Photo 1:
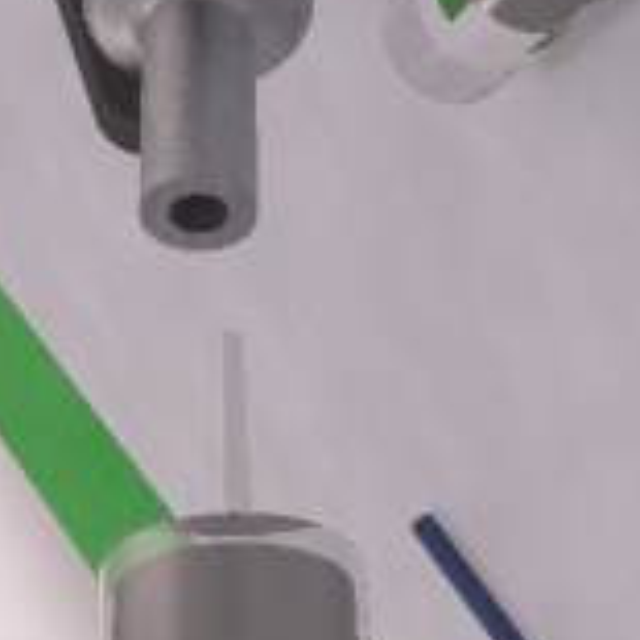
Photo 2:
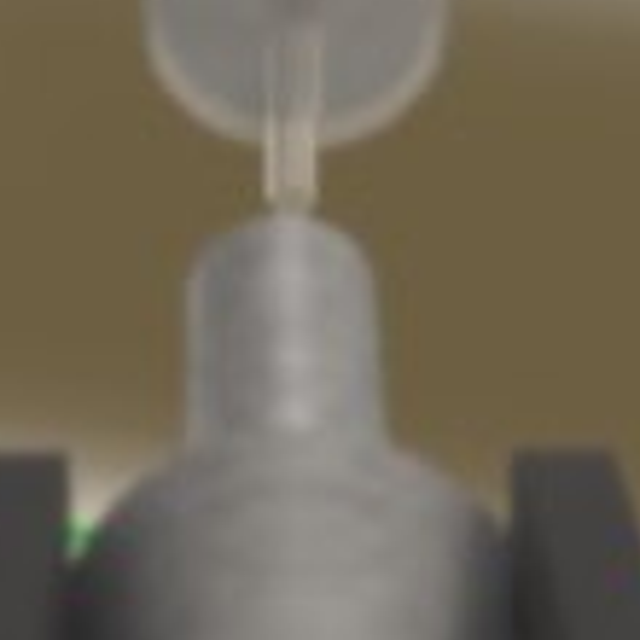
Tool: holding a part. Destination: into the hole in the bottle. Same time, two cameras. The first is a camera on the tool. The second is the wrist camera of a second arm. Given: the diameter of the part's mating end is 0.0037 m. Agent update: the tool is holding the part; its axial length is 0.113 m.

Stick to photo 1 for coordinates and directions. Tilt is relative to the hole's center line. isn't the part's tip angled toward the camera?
yes
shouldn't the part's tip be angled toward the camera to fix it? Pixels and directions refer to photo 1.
no
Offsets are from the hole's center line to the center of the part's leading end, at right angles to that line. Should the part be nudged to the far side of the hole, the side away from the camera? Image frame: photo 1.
No
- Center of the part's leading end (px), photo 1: (227, 338)
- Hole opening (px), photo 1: (198, 213)
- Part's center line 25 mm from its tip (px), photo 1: (233, 577)
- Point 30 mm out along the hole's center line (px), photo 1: (198, 478)
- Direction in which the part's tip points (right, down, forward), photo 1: [-0.02, -0.89, 0.46]
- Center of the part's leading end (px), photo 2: (291, 203)
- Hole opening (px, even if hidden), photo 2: (281, 292)
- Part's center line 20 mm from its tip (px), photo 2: (293, 53)
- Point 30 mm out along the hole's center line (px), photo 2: (272, 41)
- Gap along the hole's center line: 14 mm
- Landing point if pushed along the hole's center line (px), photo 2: (297, 329)
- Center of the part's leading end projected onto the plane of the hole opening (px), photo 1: (226, 224)
